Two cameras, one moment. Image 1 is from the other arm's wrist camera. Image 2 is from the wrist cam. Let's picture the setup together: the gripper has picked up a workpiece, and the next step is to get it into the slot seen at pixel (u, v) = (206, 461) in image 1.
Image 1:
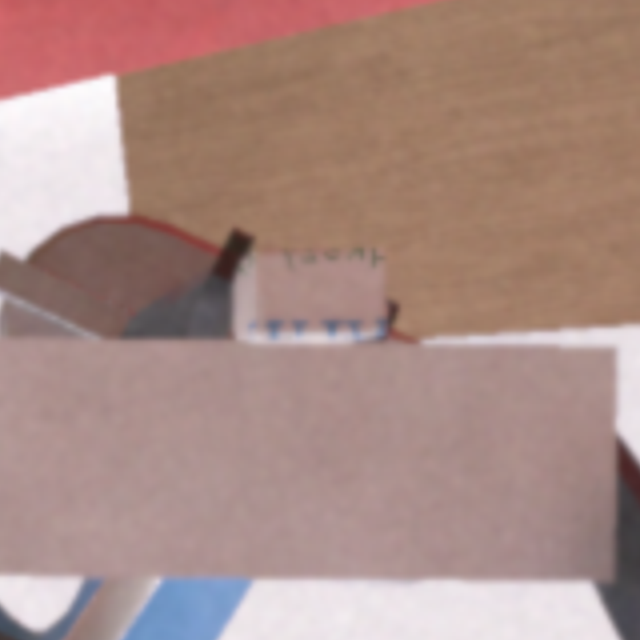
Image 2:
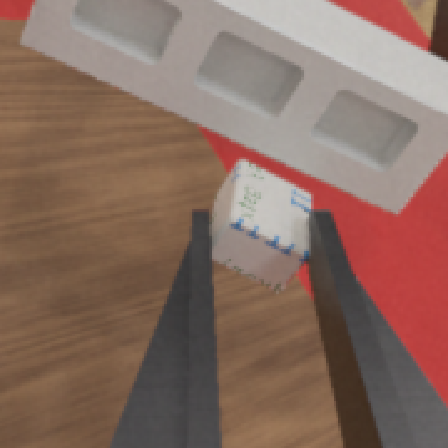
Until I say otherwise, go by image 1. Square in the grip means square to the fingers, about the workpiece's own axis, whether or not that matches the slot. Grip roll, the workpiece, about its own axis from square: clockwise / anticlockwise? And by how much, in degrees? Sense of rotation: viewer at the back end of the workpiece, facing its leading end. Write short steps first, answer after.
Across its leading end, its midline runs from [322, 253] to [323, 331]
Square in the fingers, that would run from [339, 257] to [305, 328]
So it's rolled about 27° clockwise
Answer: Clockwise, 27°

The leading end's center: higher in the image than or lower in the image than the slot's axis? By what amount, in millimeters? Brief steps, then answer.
Leading end at [322, 292], slot at [206, 461]
Gap along the axis ≈ 2.2 mm
Pushed straight in, it lands at [325, 291]
Its miss has a component of 169.7 px toward the top of the picture
Scale that way ≈ 6.96 px/mm
Offset = 169.7 / 6.96 = 24.4 mm
Answer: Higher, 24.4 mm

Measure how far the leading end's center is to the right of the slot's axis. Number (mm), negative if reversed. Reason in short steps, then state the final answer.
Leading end at [322, 292], slot at [206, 461]
Gap along the axis ≈ 2.2 mm
Pushed straight in, it lands at [325, 291]
Its miss has a component of 118.3 px to the right
Scale that way ≈ 6.95 px/mm
Offset = 118.3 / 6.95 = 17.0 mm
Answer: 17.0

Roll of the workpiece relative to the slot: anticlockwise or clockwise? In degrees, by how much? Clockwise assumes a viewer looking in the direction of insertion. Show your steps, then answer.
Across its leading end, its midline runs from [322, 253] to [323, 331]
Matched to the slot, that would run from [323, 253] to [322, 331]
So it's rolled about 2° clockwise
Answer: Clockwise, 2°
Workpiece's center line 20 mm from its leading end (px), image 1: [296, 302]
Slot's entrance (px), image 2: [248, 76]
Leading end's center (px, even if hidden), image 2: [263, 195]
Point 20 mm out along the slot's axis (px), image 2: [244, 124]
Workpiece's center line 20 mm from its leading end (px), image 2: [257, 247]
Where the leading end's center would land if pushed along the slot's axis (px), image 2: [263, 190]
